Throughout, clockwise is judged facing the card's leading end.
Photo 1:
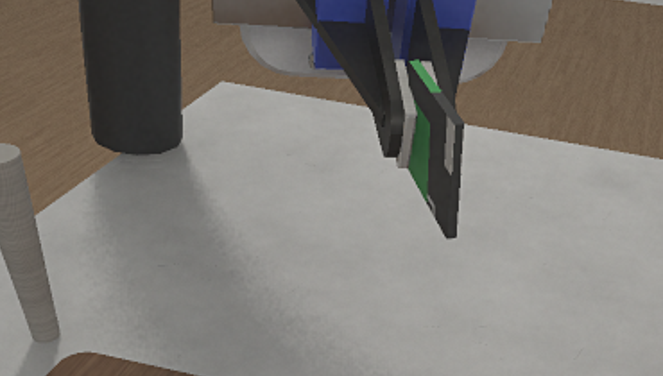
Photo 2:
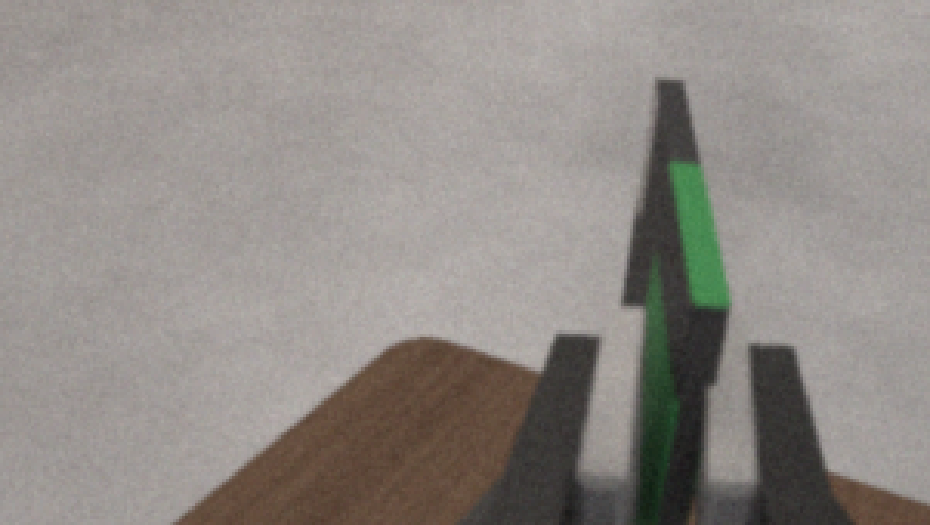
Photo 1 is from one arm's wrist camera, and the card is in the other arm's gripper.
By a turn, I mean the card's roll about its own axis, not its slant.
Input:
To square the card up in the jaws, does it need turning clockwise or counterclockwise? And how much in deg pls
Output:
Clockwise, 6°
